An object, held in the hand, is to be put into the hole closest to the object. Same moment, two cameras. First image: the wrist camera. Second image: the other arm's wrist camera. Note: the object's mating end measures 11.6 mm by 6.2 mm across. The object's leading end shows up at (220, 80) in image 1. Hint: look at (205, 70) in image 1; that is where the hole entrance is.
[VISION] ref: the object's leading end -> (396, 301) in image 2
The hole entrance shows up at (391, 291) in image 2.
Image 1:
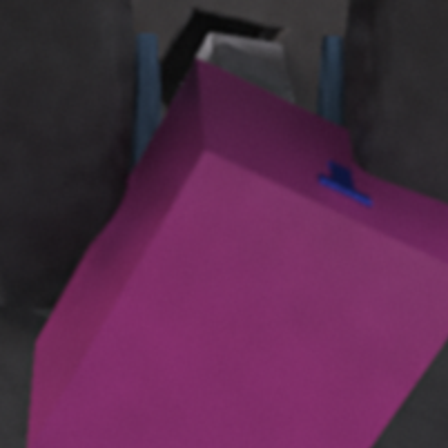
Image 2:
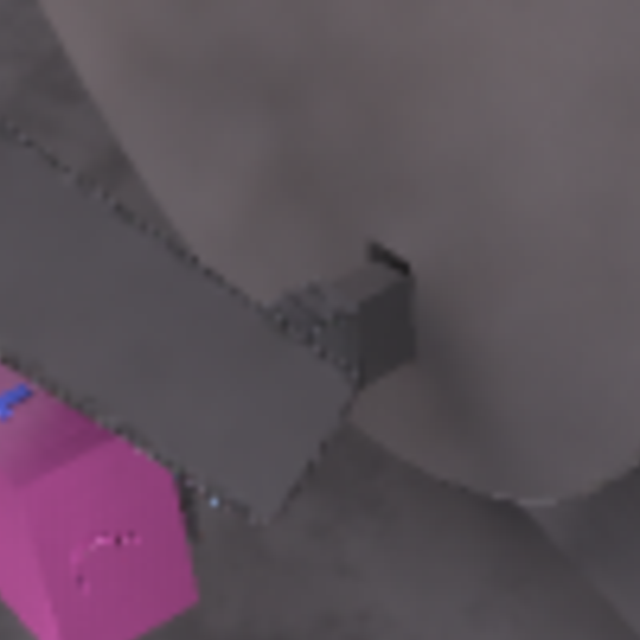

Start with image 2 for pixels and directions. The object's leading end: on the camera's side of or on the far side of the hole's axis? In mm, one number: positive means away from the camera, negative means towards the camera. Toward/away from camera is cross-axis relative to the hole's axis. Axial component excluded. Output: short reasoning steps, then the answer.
Image 2: tip at (396, 301), hole at (391, 291)
Image 1: tip at (220, 80), hole at (205, 70)
Let g be the gap along the axis, d the offset away from image 2's camera, and s the offset downward in image 2
s ≈ 1.2 mm
In image 2 it looks 0.0 mm out along the axis: 0.93 g + 0.36 d = 0.0
In image 1 it looks 1.4 mm across the axis (right is positive): -0.94 d + 0.35 s = 1.4
Solving: g = 0.4 mm, d = -1.0 mm
Final answer: -1.0
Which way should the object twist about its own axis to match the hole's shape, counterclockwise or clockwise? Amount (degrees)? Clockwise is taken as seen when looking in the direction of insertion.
3 degrees clockwise
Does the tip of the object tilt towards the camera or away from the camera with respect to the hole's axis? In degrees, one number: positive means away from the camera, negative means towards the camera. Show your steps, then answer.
If it were straight, the object would be seen about 69° from end-on
It's seen about 66° from end-on
Its rear end leans 69 - 66 = 3° towards the camera, so its tip points away from the camera
Final answer: 3
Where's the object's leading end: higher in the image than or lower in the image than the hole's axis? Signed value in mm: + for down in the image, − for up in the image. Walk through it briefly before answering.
Tip at (396, 301), hole at (391, 291)
Gap along the axis ≈ 0.4 mm
Pushed straight in, it lands at (399, 300)
Its miss has a component of 11.0 px down in the image
Scale that way ≈ 9.52 px/mm
Offset = 11.0 / 9.52 = 1.2 mm
Final answer: 1.2
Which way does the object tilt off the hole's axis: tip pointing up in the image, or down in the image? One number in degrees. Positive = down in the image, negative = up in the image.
-3
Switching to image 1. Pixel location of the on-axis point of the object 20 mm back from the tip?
(230, 181)
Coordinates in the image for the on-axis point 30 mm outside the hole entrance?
(197, 217)
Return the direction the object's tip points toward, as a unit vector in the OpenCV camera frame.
[-0.05, -0.55, 0.84]
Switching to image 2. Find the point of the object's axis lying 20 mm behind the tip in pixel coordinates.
(237, 388)
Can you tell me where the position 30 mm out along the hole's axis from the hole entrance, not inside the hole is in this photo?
(138, 411)
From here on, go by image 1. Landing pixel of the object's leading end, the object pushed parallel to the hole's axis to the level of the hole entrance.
(220, 79)
